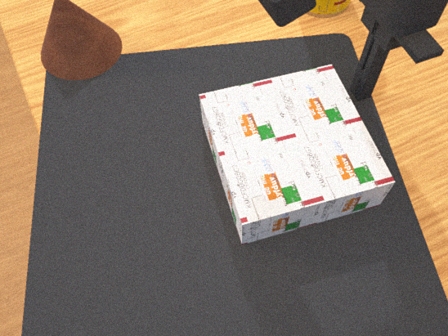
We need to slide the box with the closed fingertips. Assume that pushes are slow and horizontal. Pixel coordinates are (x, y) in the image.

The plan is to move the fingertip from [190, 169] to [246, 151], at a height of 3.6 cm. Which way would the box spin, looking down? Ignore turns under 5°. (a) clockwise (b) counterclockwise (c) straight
c
